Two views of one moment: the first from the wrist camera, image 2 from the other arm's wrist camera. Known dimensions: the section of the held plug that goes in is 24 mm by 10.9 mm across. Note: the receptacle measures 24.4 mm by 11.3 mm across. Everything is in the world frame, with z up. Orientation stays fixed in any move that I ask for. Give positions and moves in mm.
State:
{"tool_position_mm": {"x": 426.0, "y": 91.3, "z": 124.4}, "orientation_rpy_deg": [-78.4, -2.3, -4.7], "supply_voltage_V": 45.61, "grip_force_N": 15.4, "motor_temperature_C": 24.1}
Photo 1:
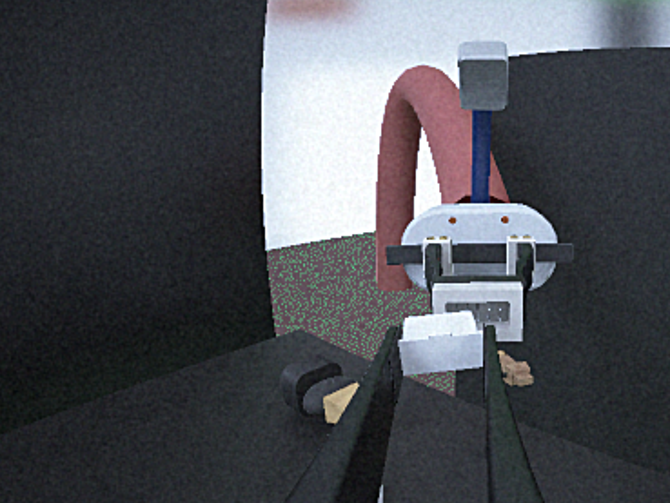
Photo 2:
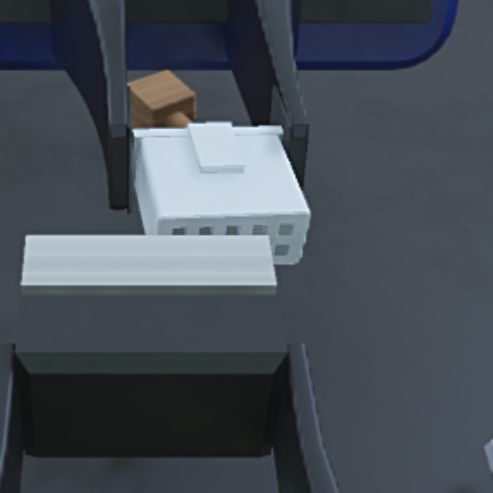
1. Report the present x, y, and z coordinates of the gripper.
{"x": 426.0, "y": 91.3, "z": 124.4}
